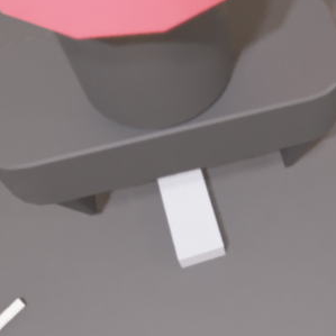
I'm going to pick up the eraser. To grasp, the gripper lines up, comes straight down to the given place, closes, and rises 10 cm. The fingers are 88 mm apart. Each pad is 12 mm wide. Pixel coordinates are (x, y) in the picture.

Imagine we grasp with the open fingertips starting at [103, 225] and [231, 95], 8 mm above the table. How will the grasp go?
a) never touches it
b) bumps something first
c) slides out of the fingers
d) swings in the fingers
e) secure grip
c
